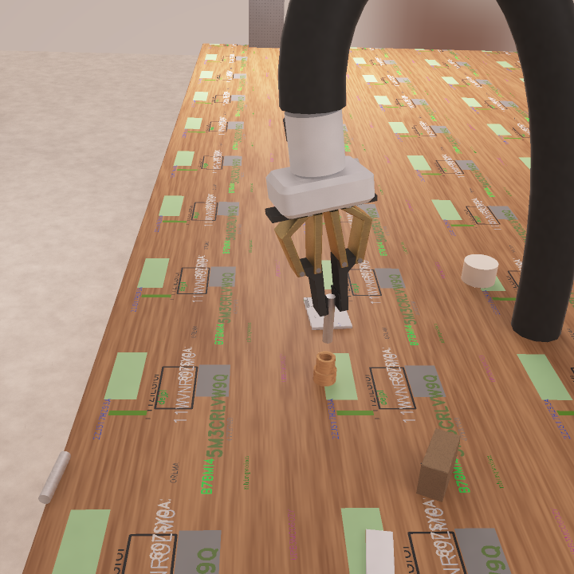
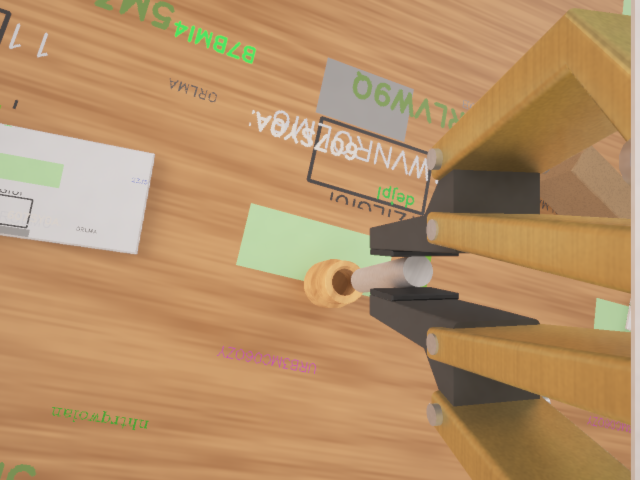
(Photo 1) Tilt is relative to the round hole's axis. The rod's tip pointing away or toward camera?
toward

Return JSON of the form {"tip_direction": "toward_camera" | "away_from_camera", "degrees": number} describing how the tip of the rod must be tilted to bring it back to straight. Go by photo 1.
{"tip_direction": "away_from_camera", "degrees": 3}
